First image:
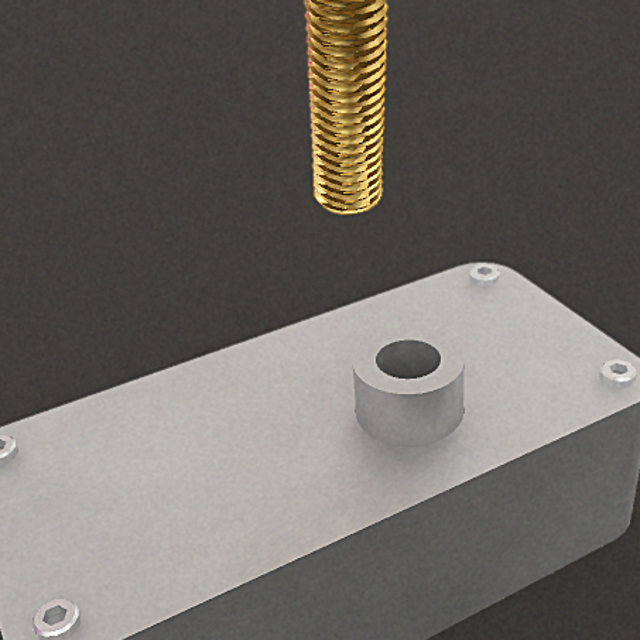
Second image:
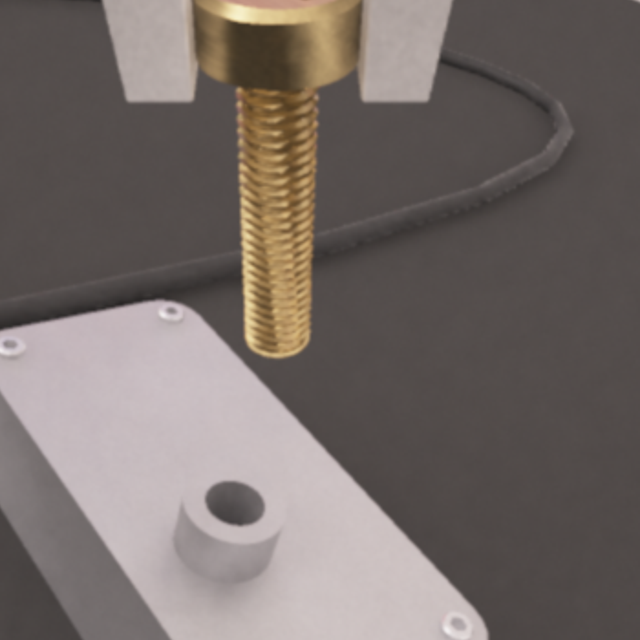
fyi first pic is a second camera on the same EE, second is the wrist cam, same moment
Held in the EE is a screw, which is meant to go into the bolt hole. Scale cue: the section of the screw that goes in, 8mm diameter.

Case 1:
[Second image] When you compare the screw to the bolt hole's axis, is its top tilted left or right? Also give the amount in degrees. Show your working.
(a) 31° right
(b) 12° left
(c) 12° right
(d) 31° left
Lower end at (277, 338)
30 mm back along its center line: (277, 96)
If it were straight, that would be at (347, 94)
The difference has a component of 65.6 px left
At about 10.27 px/mm, that's 65.6 / 10.27 = 6.4 mm
Its top leans asin(6.4 / 30) = 12° that way, so its lower end points right
Answer: b
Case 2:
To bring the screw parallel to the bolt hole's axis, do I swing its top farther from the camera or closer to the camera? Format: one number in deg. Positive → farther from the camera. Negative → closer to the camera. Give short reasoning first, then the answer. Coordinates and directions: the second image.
If it were straight, the screw would be seen about 56° from end-on
It's seen about 50° from end-on
Its top leans 56 - 50 = 6° closer to the camera, so its lower end points farther from the camera
Answer: 6
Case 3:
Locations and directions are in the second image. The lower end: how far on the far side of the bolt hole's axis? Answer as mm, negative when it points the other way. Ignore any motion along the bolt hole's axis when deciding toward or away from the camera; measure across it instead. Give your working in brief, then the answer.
The second image: lower end at (277, 338), bolt hole at (235, 502)
The first image: lower end at (348, 193), bolt hole at (408, 358)
Let g be the gap along the axis, d the offset away from the second image's camera, and s the offset to the right in the second image
s ≈ -0.6 mm
In the second image it looks 20.9 mm out along the axis: 0.7 g + 0.71 d = 20.9
In the first image it looks -6.5 mm across the axis (right is positive): -0.97 d + 0.26 s = -6.5
Solving: g = 23.2 mm, d = 6.5 mm
Answer: 6.5
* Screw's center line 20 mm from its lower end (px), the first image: (346, 36)
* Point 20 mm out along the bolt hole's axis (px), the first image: (405, 221)
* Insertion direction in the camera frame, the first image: [0.05, 0.81, 0.58]
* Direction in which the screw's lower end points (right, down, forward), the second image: [0.00, 0.65, 0.76]
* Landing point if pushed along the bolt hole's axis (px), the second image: (239, 470)
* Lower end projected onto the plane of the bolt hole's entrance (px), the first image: (358, 355)
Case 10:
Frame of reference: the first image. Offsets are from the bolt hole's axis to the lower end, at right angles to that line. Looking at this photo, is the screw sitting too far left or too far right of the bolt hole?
It's sitting too far left.
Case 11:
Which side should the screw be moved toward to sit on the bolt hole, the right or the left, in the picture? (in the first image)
right
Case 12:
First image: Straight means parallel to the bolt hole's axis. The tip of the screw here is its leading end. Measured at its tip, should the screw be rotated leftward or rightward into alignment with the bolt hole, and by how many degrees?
Rightward, 3°
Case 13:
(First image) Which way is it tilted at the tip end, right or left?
left
